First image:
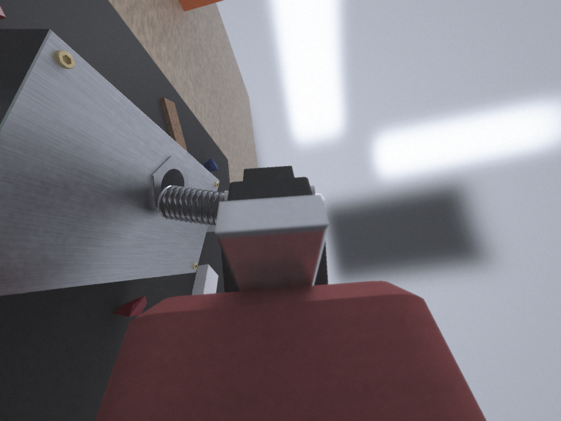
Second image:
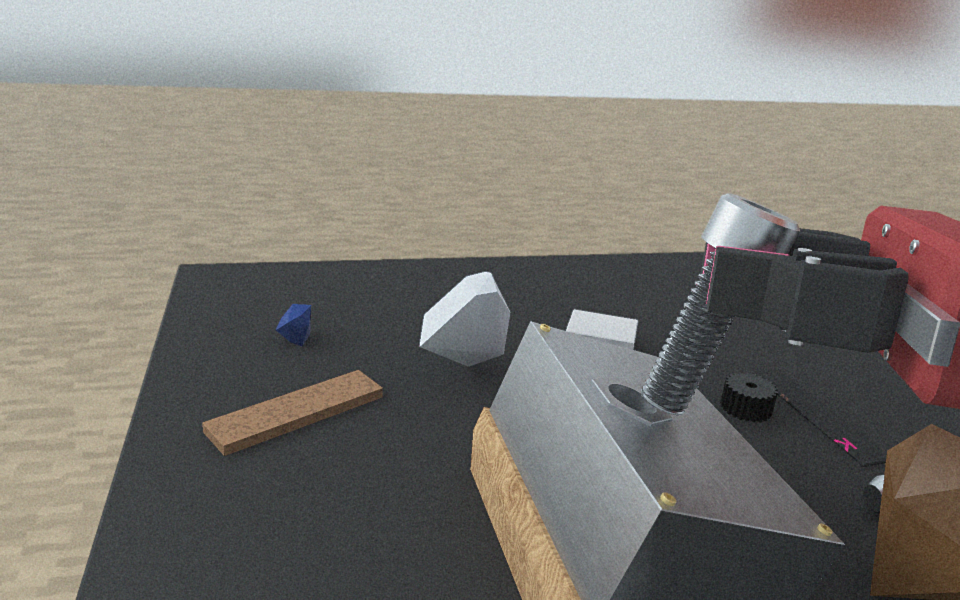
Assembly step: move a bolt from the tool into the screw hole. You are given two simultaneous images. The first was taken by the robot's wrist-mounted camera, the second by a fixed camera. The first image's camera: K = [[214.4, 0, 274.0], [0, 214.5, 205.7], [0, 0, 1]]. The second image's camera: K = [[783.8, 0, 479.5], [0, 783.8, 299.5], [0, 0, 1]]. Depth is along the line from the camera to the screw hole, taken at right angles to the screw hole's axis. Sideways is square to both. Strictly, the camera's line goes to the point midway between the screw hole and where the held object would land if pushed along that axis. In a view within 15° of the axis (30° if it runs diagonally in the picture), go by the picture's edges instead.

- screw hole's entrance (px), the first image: (173, 186)
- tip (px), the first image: (168, 202)
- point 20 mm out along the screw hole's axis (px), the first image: (203, 191)
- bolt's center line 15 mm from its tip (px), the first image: (192, 205)
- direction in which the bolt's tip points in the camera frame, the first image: [-0.97, -0.14, 0.17]
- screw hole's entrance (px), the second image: (632, 398)
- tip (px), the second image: (661, 402)
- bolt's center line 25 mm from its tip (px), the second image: (689, 349)
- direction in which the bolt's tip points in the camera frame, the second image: [-0.36, 0.88, 0.31]
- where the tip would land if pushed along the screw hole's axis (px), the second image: (658, 409)
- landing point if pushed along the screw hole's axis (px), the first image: (163, 201)
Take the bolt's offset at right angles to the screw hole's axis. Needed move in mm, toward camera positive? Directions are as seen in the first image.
-6 mm
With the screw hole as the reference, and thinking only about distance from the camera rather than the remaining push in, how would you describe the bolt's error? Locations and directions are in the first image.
Closer to the camera than the target
